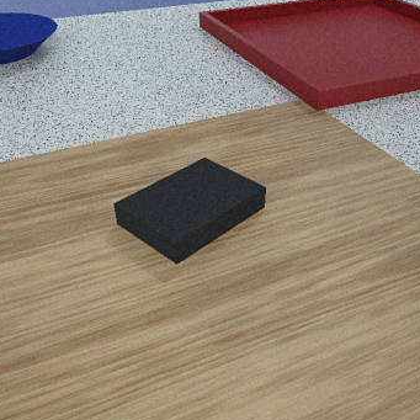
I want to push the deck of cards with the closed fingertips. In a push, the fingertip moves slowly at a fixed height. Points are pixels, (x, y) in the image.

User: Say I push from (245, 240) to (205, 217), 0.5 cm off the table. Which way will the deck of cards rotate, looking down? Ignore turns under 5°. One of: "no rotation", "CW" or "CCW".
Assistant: no rotation
